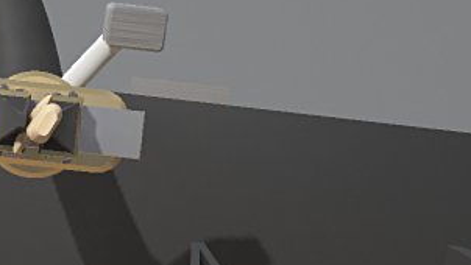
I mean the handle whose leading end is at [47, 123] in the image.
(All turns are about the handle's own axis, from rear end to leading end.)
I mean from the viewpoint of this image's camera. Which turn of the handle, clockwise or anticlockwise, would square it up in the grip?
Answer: Anticlockwise

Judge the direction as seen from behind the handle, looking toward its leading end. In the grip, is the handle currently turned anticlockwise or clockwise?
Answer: Anticlockwise

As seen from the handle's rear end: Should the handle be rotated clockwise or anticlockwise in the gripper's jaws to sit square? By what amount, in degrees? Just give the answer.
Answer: Clockwise, 26 degrees

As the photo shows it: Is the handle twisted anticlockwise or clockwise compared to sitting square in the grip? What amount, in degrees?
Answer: Clockwise, 26 degrees
